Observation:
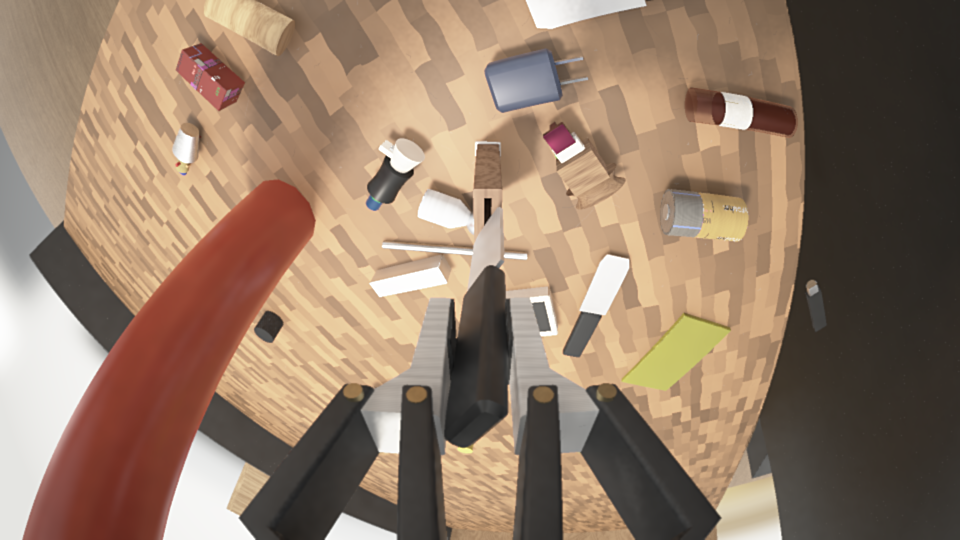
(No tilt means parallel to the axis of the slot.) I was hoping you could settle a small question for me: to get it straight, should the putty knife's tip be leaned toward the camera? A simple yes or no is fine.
Yes
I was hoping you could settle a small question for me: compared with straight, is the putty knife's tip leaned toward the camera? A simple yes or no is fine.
No
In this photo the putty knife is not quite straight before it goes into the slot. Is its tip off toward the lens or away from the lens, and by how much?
Away from the lens, 12°
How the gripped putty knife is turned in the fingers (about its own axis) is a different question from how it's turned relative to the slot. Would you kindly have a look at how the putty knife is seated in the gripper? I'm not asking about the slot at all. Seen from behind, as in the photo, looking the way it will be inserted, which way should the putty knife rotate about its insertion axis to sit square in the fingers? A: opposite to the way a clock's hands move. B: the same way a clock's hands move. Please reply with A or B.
A
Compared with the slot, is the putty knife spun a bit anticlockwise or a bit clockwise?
clockwise
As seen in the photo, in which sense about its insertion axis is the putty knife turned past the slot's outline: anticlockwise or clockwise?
clockwise
